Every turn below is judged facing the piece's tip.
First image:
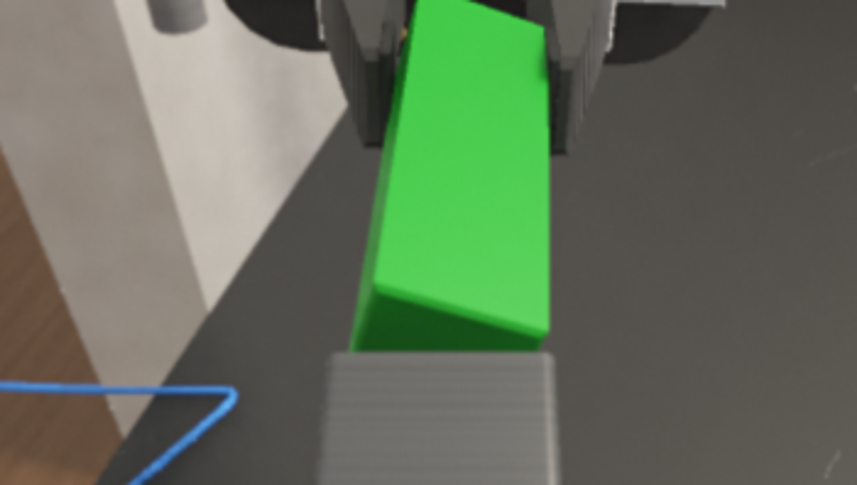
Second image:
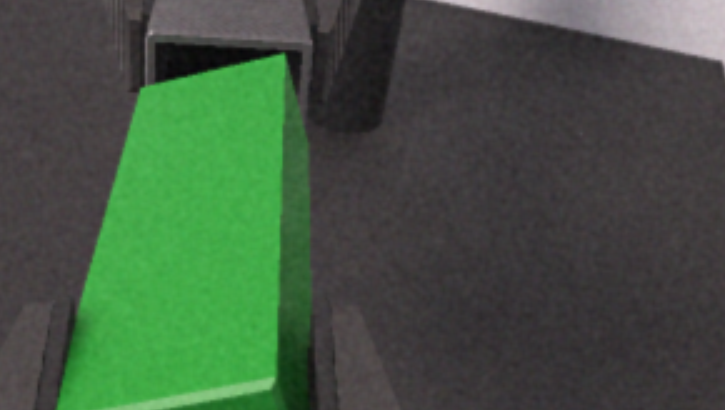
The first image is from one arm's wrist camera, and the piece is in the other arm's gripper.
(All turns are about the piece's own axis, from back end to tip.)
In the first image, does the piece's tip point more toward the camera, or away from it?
Toward
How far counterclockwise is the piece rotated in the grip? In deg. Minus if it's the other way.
-16
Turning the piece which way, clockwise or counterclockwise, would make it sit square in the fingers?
Counterclockwise
